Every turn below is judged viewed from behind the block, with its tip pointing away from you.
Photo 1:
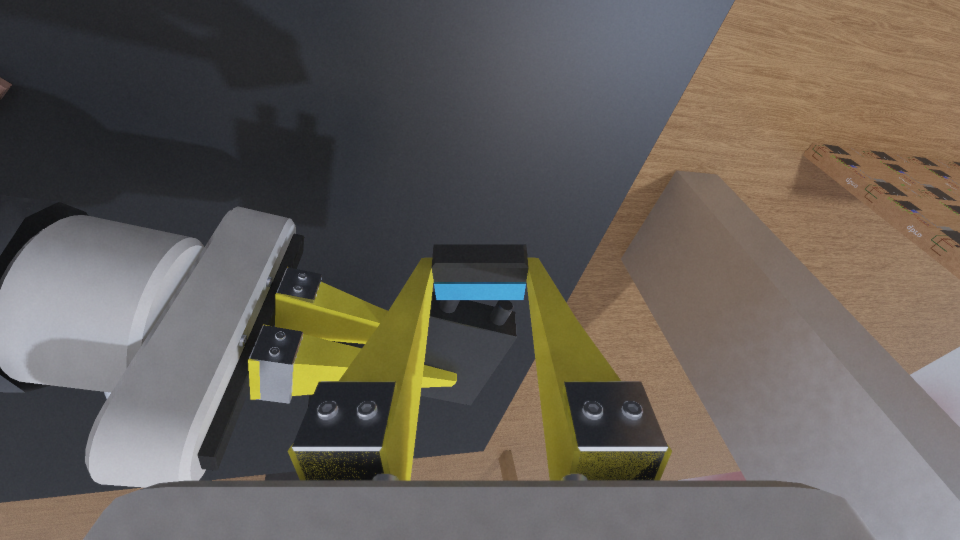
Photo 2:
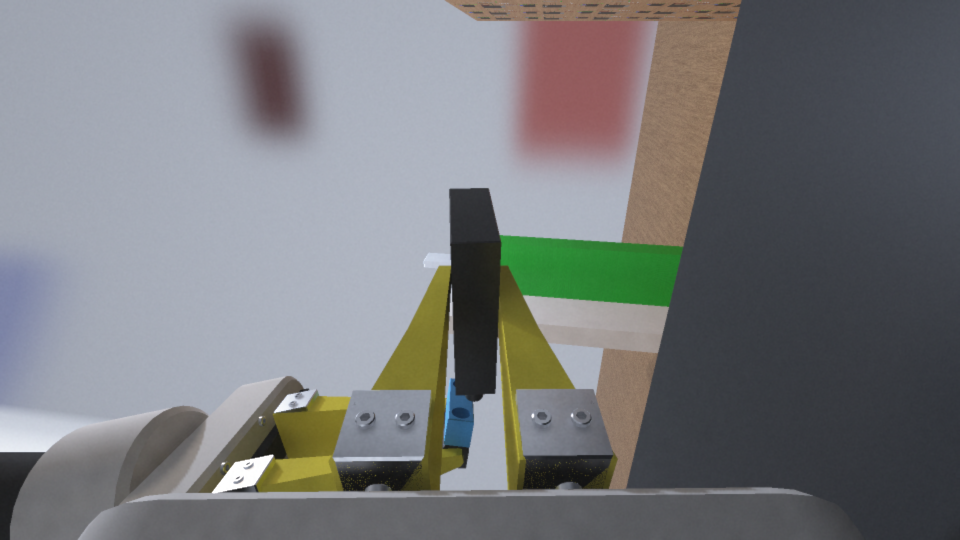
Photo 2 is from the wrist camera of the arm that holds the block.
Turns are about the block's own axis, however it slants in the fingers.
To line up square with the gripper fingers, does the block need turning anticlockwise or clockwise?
clockwise
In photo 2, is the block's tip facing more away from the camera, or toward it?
away
